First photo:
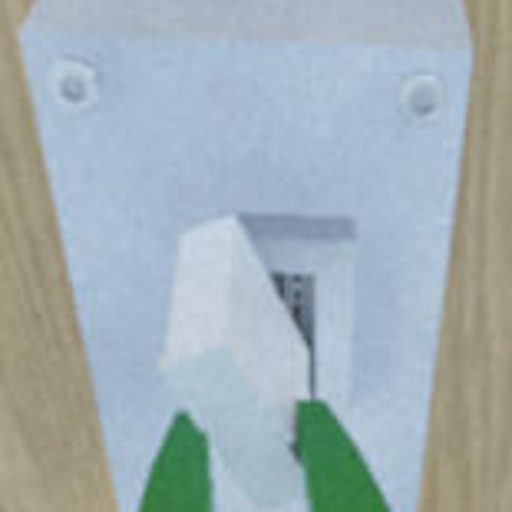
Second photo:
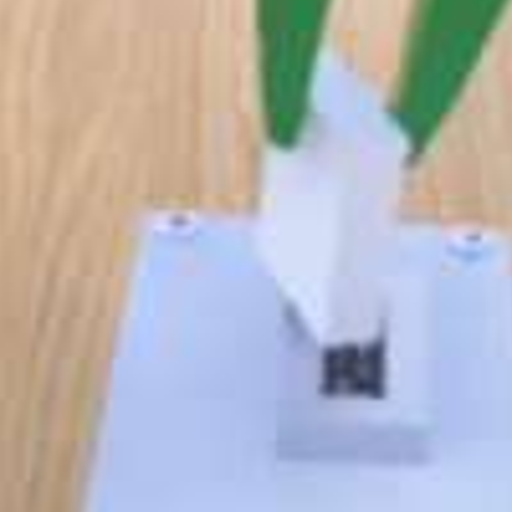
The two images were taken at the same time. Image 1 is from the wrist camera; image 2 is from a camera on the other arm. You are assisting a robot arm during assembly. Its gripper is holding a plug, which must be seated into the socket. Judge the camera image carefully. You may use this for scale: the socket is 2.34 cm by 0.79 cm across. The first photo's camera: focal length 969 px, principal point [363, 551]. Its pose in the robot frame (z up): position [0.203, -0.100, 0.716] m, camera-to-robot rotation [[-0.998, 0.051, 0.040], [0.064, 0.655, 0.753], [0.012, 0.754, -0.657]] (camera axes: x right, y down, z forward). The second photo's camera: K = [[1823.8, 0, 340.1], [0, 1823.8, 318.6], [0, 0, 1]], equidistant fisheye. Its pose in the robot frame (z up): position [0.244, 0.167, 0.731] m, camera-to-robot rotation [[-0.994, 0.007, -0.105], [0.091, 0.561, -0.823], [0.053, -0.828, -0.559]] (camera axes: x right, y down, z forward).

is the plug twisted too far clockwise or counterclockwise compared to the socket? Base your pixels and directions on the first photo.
counterclockwise
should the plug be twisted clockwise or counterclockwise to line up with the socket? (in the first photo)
clockwise
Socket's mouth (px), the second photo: [355, 341]
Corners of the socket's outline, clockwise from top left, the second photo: [325, 287], [386, 290], [387, 399], [320, 395]
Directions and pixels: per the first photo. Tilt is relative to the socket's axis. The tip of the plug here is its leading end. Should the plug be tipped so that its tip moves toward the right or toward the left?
Its tip should move toward the right.
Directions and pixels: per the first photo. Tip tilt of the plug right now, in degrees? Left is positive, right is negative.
+2°
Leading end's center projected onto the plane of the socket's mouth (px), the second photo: [315, 300]
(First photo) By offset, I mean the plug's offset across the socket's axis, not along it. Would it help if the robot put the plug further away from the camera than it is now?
Yes
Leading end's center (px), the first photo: [248, 294]
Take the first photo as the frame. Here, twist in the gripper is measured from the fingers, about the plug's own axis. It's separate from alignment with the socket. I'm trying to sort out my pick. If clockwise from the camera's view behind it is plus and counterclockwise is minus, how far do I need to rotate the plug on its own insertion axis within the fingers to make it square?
22°
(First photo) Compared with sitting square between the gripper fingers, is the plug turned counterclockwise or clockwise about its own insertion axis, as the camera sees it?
Counterclockwise
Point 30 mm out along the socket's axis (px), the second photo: [370, 125]
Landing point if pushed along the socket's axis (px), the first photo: [248, 291]
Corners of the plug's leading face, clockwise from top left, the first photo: [181, 233], [234, 211], [308, 350], [260, 367]
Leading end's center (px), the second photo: [316, 295]
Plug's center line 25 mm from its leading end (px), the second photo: [335, 120]
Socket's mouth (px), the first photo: [287, 345]
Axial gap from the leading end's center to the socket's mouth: 0.7 mm
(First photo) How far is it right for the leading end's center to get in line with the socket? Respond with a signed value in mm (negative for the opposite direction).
5.9
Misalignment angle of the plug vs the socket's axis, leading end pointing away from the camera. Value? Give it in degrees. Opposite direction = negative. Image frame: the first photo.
1
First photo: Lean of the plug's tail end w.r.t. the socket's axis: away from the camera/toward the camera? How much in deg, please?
Toward, 1°
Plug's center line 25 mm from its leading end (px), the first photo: [243, 417]
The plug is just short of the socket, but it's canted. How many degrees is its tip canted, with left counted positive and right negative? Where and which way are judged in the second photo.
+3°
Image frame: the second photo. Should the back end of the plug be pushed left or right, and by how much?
Left, 3°
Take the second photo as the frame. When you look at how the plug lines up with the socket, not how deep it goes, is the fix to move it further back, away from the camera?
No
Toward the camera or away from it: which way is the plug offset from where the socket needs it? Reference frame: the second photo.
Away
